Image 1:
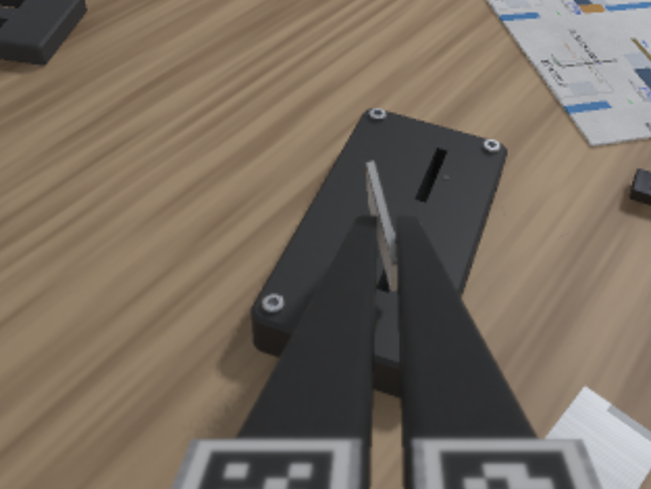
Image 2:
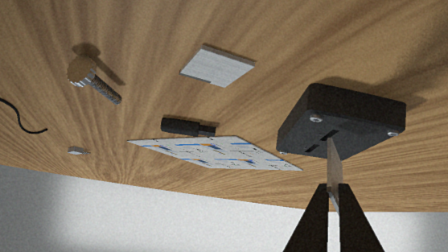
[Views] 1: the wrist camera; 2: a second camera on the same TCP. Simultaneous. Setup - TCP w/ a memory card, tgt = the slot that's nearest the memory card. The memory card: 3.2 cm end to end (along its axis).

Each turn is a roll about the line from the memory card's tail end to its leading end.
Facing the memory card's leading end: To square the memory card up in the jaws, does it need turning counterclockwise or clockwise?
counterclockwise

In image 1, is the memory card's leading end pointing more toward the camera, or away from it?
away

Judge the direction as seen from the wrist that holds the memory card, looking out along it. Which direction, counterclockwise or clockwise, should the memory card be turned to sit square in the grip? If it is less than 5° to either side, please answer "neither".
clockwise

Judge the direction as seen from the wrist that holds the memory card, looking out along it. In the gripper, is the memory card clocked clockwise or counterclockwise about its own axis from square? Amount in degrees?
counterclockwise, 14°
